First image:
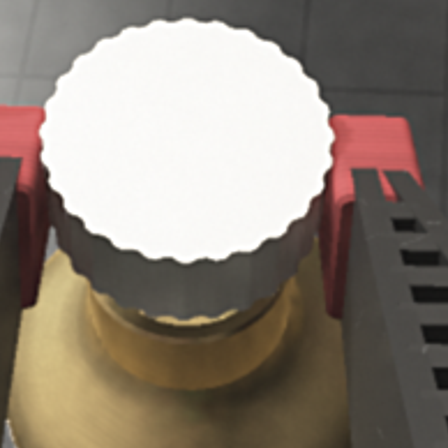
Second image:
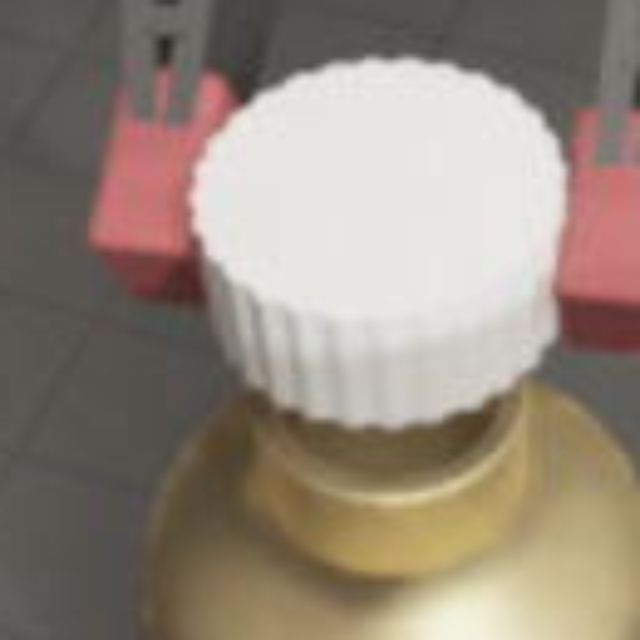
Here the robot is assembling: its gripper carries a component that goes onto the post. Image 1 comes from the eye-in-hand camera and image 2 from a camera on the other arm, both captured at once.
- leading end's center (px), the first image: (184, 197)
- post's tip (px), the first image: (187, 249)
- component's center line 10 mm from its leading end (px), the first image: (186, 146)
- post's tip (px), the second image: (389, 386)
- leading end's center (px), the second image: (387, 290)
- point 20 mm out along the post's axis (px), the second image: (381, 235)
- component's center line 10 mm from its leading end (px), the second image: (378, 205)
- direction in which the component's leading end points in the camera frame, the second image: [0.11, 0.68, 0.72]
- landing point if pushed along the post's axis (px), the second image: (391, 378)
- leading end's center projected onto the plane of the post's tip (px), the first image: (187, 256)
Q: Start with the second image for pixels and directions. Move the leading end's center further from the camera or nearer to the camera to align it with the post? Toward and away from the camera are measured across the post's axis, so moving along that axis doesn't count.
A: nearer
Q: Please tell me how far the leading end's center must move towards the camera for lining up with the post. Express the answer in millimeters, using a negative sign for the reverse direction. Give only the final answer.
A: 0.9
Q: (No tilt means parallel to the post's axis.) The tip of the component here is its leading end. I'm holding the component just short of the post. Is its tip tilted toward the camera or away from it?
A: Toward the camera.
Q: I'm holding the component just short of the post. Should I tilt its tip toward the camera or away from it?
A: Away from the camera.
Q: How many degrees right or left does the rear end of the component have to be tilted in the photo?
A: 2° right.
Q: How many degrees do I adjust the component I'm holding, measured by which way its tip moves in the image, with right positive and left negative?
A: -2°
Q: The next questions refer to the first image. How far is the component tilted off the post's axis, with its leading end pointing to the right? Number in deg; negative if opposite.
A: -2
